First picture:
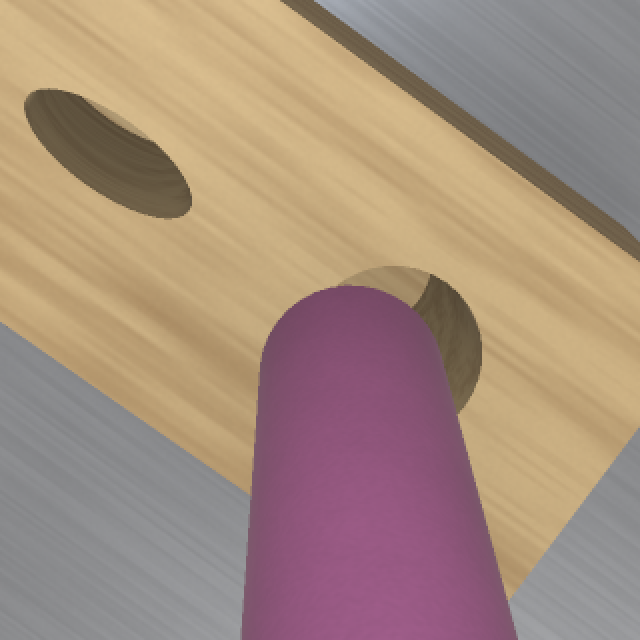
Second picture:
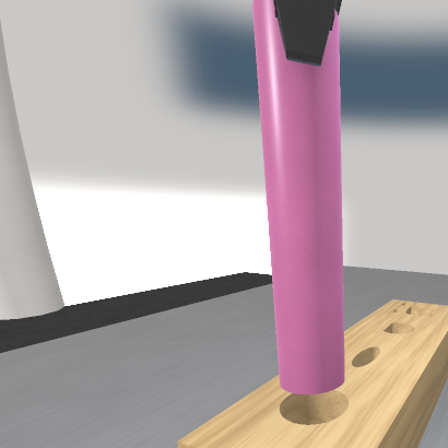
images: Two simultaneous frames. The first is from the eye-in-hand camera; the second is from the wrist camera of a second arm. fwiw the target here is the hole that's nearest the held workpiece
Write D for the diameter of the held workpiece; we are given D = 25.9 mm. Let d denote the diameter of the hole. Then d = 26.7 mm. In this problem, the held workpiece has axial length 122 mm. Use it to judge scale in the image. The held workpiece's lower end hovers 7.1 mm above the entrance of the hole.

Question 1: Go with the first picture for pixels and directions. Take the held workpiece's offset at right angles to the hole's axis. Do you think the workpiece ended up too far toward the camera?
Yes
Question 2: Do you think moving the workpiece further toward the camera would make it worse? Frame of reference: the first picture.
Yes
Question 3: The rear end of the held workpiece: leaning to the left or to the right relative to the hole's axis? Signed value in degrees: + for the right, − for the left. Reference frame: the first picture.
-4
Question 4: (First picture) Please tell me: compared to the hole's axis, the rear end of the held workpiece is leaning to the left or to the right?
Left
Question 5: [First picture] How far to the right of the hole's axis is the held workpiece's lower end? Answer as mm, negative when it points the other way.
-6
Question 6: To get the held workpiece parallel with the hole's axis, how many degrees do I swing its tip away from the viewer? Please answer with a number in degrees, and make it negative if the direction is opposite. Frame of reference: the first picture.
-2
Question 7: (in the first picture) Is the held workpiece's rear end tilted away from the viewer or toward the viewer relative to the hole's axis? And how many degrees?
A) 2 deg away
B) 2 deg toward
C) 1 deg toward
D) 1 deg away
B
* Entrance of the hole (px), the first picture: (392,355)
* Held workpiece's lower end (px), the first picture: (351,375)
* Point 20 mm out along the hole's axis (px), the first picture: (413,417)
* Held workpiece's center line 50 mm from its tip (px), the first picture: (370,576)
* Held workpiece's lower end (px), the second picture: (313,380)
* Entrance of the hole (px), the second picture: (314,404)
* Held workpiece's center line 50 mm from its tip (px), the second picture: (307,254)
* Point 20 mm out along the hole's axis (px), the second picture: (312,358)
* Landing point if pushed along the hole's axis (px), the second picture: (313,395)
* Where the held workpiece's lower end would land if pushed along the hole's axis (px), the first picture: (345,355)
